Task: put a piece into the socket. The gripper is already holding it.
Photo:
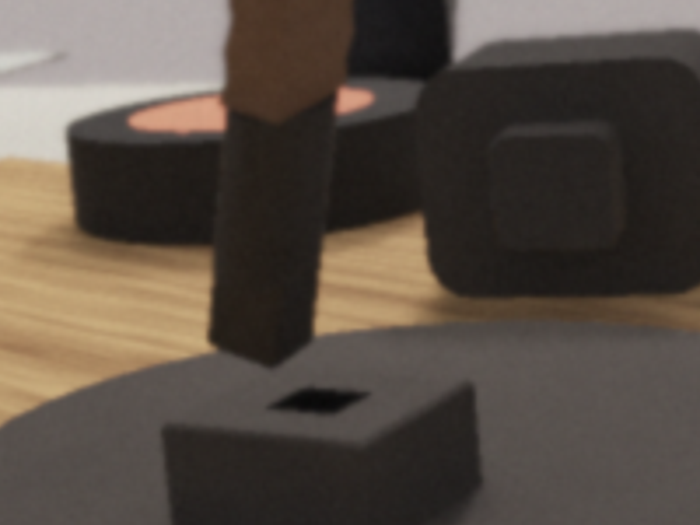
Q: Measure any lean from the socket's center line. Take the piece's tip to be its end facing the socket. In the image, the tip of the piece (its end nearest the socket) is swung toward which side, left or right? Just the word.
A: left

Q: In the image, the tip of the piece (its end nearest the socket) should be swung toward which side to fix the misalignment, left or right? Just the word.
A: right

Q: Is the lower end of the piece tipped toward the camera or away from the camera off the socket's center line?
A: away

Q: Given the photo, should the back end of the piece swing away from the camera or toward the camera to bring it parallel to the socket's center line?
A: away

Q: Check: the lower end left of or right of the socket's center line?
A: left

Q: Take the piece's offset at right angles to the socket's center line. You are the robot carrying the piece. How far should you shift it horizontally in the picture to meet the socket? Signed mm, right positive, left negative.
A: +4.3 mm

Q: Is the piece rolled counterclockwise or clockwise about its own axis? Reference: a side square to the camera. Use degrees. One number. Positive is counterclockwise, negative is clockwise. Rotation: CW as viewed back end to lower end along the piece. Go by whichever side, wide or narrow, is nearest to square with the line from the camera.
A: -29

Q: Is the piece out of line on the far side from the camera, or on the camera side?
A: On the camera side, 7.4 mm.

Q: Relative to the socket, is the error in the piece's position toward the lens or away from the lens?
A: Toward the lens
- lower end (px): (259, 343)
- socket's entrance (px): (318, 400)
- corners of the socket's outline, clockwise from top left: (261, 408), (304, 386), (374, 392), (332, 415)
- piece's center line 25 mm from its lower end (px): (288, 45)
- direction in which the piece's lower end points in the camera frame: [-0.04, 0.91, 0.41]
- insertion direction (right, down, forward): [0.11, 0.98, 0.16]
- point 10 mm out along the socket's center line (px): (307, 283)
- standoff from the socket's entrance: 7.2 mm
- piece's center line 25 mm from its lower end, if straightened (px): (229, 29)
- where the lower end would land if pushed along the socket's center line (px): (268, 430)
